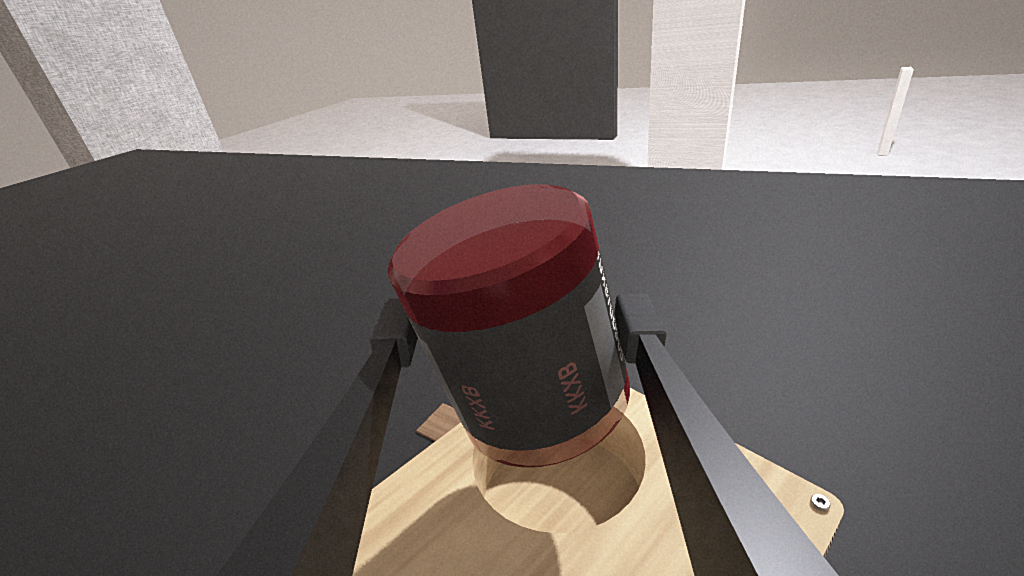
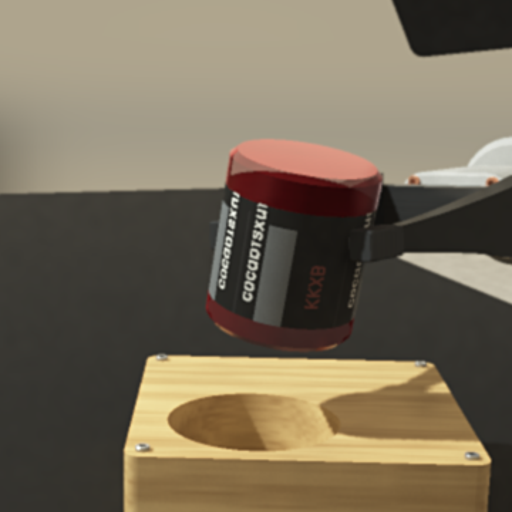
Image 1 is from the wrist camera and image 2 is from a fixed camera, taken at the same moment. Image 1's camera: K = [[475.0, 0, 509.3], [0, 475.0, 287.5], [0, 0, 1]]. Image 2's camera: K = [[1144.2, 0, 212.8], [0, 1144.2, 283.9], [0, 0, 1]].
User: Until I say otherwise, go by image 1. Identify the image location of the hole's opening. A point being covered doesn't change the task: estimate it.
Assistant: [557, 450]
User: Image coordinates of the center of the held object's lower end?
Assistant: [545, 399]
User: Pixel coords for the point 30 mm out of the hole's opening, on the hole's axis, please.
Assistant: [550, 383]
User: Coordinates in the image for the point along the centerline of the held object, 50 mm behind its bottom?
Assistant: [491, 248]
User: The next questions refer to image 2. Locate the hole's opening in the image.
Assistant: [253, 420]
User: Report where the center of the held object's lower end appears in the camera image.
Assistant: [277, 323]
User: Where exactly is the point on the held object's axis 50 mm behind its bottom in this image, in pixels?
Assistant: [304, 176]
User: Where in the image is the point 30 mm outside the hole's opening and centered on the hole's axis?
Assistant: [256, 332]
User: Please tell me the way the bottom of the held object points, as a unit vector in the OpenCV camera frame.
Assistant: [-0.15, 0.93, 0.34]
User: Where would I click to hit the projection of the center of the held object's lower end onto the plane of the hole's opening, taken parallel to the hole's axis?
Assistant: [274, 416]
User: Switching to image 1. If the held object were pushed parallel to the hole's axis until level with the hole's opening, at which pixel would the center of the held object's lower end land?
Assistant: [553, 472]
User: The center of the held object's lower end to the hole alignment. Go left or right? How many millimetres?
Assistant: right, 2 mm
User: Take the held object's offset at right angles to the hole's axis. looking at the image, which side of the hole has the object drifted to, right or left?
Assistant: left
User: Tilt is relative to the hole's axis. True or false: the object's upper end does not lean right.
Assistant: true
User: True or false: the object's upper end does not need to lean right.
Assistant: false
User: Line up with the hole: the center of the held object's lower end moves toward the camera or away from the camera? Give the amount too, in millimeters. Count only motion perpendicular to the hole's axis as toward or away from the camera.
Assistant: away, 8 mm
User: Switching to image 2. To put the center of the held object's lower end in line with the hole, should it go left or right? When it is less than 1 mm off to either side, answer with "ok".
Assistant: left
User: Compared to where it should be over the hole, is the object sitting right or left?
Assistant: right
